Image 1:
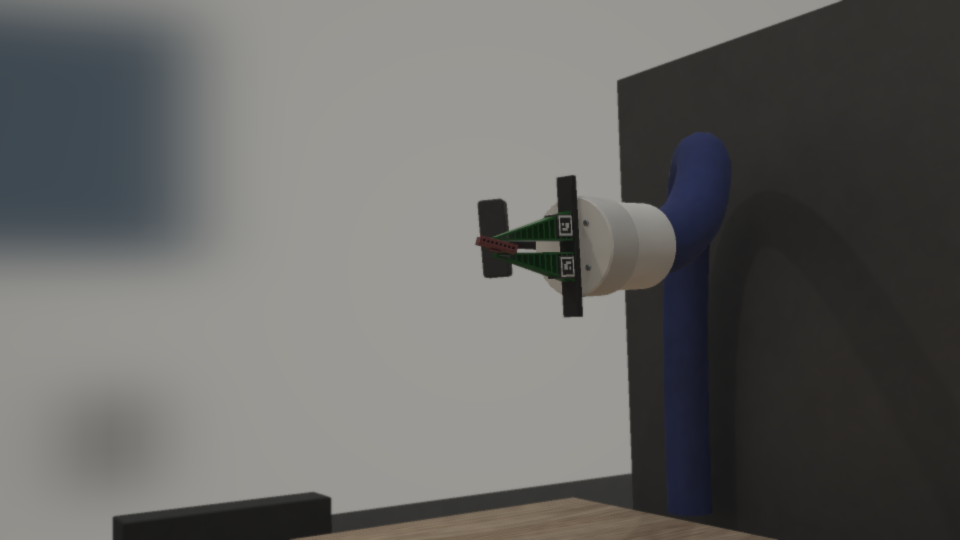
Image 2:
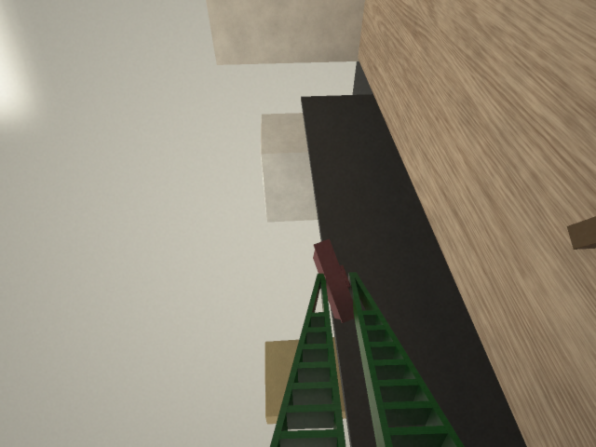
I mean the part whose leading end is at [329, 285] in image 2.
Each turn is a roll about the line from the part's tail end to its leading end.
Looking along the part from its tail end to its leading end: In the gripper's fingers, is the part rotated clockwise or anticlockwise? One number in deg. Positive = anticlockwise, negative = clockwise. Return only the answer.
17.4

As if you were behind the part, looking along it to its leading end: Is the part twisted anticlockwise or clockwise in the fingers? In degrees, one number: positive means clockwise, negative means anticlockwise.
-17.4

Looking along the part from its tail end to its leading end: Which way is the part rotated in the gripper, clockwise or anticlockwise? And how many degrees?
Anticlockwise, 17.4°
